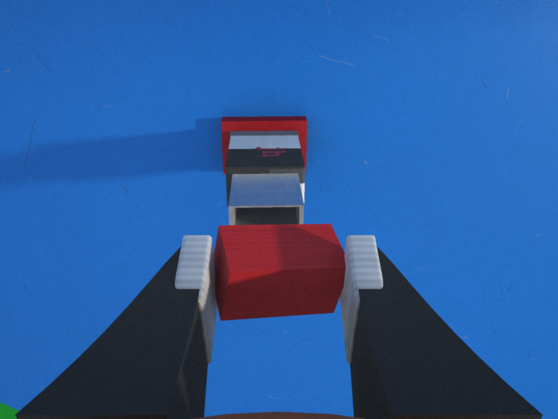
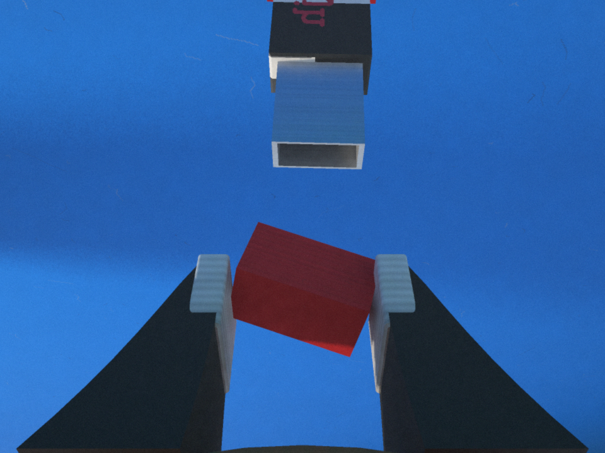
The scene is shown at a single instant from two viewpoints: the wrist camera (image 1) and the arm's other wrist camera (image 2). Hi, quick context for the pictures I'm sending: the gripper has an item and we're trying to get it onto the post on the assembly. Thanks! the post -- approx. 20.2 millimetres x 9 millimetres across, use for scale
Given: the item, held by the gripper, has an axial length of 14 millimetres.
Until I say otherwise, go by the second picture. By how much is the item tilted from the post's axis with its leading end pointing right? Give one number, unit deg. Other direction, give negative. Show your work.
Leading end at x=312, y=264
10 mm back along its center line: x=300, y=299
If it were straight, that would be at x=310, y=309
The difference has a component of 10.9 px left
At about 5.08 px/mm, that's 10.9 / 5.08 = 2.1 mm
Its rear end leans asin(2.1 / 10) = 12° that way, so its leading end points right
Answer: +12
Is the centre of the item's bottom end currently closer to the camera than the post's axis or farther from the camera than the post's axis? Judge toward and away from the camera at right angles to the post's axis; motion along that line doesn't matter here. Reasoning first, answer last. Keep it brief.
The second picture: leading end at x=312, y=264, post at x=317, y=155
The first picture: leading end at x=270, y=247, post at x=266, y=220
Let g be the gap along the axis, d the offset away from the second picture's camera, and s the offset to the right in the second picture
s ≈ -0.6 mm
In the second picture it looks 22.5 mm out along the axis: 0.78 g + 0.62 d = 22.5
In the first picture it looks 6.1 mm out along the axis: 0.42 g - 0.91 d - 0.01 s = 6.1
Solving: g = 25.0 mm, d = 4.8 mm
Answer: Farther
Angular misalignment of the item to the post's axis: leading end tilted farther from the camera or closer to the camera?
Farther
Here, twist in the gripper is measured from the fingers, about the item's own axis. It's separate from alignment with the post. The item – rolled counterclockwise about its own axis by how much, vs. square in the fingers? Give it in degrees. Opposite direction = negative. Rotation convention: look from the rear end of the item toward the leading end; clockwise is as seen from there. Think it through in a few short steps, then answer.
Across its leading end, its midline runs from x=253, y=245 to x=371, y=284
Square in the fingers, that would run from x=253, y=254 to x=373, y=275
So it's rolled about 12° clockwise
Answer: -12
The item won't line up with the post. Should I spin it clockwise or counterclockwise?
Spin it 9° counterclockwise.
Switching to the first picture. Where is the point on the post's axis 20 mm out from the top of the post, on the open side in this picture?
x=267, y=256
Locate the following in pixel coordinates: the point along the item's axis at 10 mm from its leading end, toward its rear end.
x=281, y=280
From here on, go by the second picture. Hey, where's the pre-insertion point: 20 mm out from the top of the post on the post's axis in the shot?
x=315, y=232
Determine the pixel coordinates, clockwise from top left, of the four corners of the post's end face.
x=271, y=141, x=365, y=143, x=361, y=169, x=273, y=167
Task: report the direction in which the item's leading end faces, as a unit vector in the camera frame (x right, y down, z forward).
[0.24, -0.63, 0.74]
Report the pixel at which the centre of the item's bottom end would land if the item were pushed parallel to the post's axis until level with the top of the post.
x=314, y=168
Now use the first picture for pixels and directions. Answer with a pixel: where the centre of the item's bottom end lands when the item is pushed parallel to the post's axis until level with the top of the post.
x=268, y=204
